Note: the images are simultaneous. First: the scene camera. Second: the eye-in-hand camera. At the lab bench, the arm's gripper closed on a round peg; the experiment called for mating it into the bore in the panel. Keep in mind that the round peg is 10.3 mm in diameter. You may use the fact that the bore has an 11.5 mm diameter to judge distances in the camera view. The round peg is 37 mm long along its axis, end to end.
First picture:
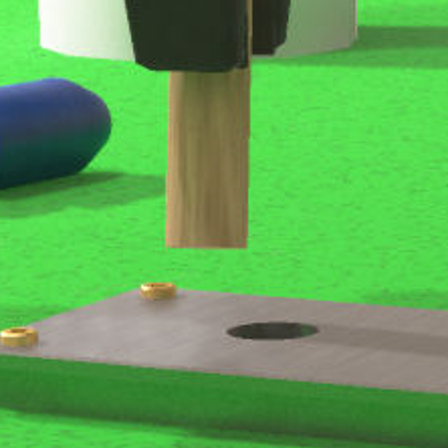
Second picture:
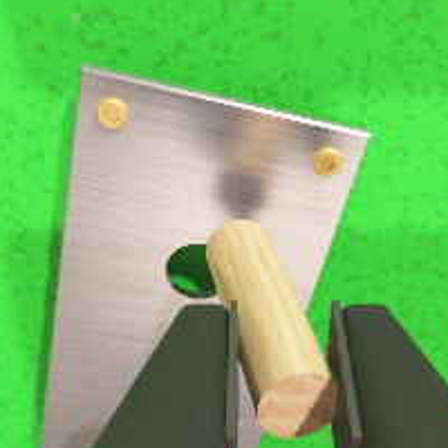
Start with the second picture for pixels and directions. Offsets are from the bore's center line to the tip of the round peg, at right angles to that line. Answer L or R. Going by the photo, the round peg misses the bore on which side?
R

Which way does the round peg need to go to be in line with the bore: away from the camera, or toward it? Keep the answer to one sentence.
It needs to go away from the camera.

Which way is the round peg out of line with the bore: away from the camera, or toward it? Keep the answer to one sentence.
It is out of line toward the camera.

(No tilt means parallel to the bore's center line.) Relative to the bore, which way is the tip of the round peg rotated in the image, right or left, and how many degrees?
Left, 11.7 degrees

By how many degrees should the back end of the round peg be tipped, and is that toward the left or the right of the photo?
11.7°, toward the left.

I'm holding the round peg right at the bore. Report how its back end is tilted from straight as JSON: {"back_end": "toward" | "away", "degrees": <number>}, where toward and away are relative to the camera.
{"back_end": "toward", "degrees": 1.9}

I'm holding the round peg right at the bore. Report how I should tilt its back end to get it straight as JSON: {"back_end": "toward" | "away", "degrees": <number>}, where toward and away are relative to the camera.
{"back_end": "away", "degrees": 1.9}

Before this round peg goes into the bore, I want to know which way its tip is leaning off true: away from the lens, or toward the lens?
Away from the lens
